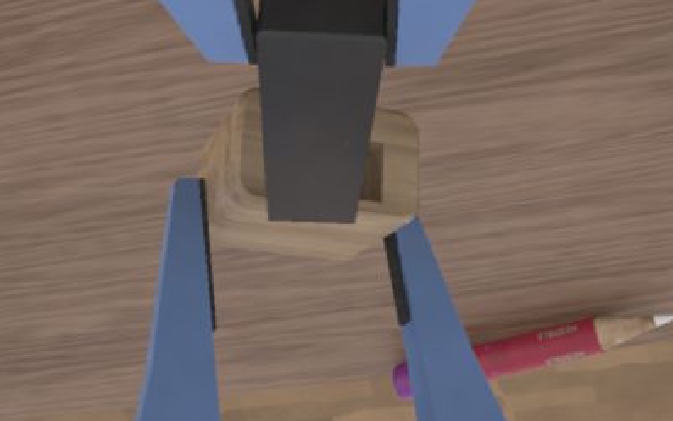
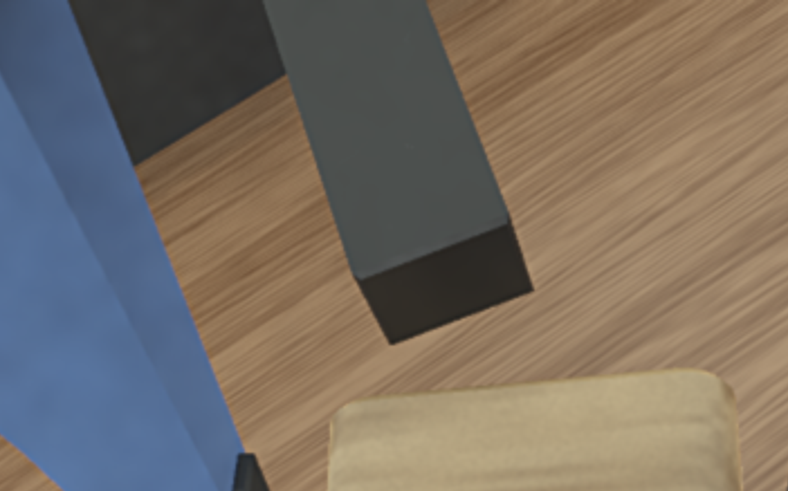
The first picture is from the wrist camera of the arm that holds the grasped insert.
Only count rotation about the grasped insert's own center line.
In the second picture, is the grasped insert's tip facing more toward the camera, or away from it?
Toward
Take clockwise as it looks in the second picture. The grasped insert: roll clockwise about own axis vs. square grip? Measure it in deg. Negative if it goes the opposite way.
0
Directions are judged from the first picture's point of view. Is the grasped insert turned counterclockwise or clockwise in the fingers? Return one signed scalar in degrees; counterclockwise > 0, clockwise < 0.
0
